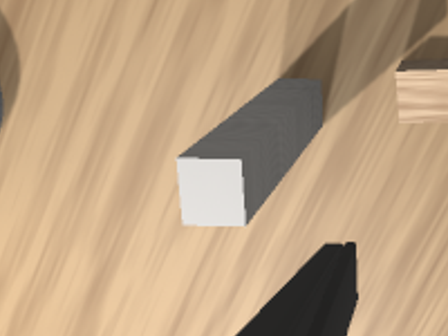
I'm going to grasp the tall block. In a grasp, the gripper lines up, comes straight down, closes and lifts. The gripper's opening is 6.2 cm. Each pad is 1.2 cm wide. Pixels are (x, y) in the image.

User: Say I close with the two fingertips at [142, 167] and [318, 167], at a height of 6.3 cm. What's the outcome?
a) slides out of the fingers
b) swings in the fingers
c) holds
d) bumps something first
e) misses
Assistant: c
